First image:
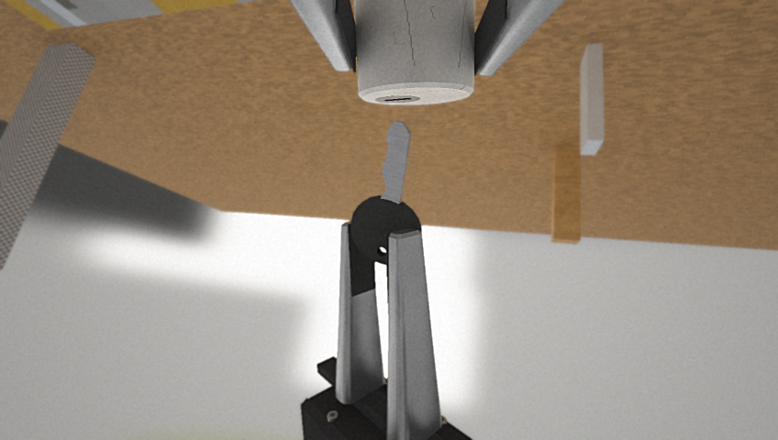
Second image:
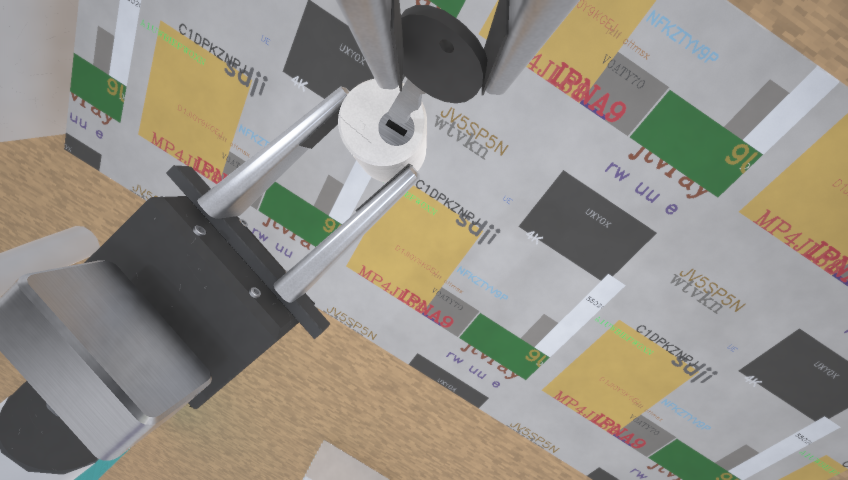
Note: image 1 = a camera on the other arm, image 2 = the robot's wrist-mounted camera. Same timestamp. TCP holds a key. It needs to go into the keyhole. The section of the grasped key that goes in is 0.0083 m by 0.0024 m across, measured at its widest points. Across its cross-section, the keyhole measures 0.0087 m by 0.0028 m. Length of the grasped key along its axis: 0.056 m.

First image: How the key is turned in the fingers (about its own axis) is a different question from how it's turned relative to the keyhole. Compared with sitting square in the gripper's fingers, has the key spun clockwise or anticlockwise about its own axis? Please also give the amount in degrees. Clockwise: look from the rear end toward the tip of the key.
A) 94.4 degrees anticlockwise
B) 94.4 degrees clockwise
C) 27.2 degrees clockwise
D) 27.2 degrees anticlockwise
C
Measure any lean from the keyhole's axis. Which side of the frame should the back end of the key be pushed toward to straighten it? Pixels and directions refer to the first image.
Right
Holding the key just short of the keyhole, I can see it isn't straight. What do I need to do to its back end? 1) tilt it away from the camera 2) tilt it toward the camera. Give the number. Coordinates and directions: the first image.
2
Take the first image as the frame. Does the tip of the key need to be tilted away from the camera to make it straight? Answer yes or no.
yes
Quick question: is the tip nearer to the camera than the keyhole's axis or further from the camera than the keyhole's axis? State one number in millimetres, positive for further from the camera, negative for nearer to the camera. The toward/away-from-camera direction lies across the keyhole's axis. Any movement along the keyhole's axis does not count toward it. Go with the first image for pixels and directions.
1.3
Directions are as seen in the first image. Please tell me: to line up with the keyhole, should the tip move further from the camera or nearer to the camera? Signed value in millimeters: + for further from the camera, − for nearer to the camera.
-1.3
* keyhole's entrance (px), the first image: x=397, y=99
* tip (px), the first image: x=399, y=121
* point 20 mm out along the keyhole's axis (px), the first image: x=399, y=163
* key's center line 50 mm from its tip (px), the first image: x=383, y=249
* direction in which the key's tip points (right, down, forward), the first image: [0.13, -0.87, -0.47]
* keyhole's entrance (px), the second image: x=396, y=127
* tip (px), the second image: x=396, y=119
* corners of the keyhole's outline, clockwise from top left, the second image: x=388, y=119, x=407, y=130, x=403, y=136, x=385, y=124
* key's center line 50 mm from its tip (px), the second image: x=449, y=42
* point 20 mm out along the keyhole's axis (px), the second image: x=392, y=109
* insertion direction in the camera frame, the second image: [-0.03, 0.02, 1.00]
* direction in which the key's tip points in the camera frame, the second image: [-0.36, 0.10, 0.93]
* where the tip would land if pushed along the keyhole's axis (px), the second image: x=398, y=124
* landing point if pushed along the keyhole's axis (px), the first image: x=399, y=99
